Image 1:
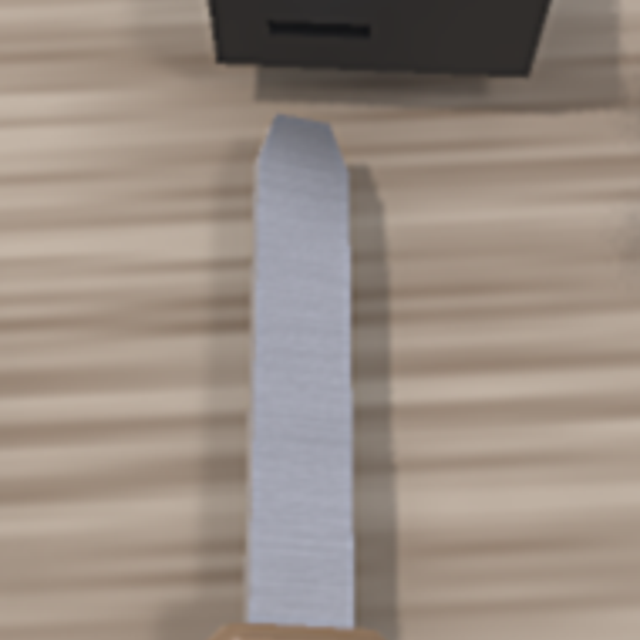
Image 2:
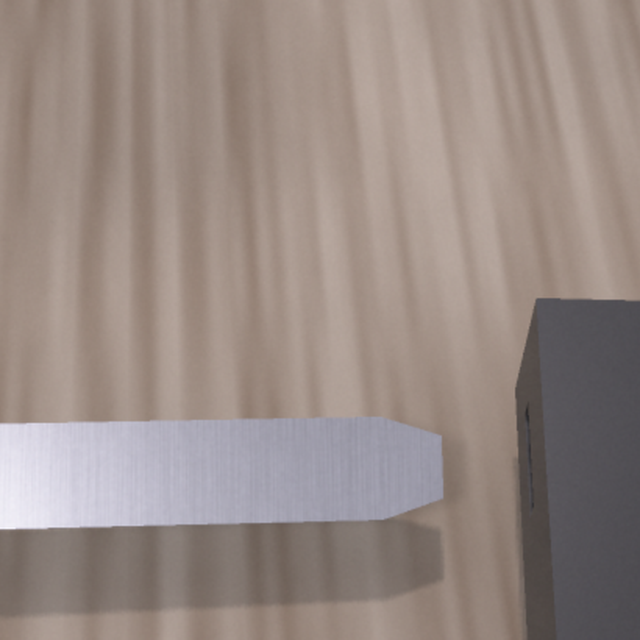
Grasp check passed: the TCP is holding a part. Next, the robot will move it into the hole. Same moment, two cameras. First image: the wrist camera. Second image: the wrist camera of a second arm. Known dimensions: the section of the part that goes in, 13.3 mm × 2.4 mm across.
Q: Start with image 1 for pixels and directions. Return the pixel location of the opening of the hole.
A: (319, 30)
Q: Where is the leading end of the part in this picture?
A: (301, 120)
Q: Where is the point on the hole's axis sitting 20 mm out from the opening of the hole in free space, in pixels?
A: (311, 155)
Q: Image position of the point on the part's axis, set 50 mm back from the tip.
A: (300, 461)
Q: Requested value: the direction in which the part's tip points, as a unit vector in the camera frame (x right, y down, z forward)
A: [0.00, -0.91, 0.40]
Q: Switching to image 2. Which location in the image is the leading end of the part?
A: (442, 467)
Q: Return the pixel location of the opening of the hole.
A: (529, 458)
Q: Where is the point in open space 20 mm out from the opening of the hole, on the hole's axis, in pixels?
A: (371, 455)
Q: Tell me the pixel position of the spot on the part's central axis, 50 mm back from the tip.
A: (56, 475)
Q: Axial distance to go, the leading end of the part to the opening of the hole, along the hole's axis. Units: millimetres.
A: 10.5 mm
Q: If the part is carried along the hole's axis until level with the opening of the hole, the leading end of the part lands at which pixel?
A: (521, 468)
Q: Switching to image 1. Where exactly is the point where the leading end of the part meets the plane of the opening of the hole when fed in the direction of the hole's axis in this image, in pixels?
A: (306, 57)
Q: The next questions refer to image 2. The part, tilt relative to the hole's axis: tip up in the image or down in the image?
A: up
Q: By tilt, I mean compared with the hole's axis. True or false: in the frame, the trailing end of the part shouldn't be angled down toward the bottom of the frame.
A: True
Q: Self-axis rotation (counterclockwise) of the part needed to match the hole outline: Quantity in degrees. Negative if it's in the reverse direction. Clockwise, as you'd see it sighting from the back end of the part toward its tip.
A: 21
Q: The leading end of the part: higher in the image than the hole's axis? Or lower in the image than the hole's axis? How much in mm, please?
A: lower, 1.3 mm
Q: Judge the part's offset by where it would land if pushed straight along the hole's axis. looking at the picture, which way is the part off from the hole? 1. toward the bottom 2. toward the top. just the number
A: 1
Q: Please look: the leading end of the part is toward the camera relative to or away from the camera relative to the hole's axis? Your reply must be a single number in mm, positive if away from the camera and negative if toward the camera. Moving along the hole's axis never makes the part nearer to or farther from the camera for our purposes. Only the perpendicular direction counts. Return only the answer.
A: 7.5
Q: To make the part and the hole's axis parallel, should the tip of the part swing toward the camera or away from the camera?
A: toward
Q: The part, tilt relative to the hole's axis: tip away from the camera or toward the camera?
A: away
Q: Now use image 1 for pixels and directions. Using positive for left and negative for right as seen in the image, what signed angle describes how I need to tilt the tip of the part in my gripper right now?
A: -3°
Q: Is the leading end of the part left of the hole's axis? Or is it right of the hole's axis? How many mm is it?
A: left, 1.6 mm
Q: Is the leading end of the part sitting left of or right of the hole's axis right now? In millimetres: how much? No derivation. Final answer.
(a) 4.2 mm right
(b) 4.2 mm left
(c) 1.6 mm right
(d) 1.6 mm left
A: d
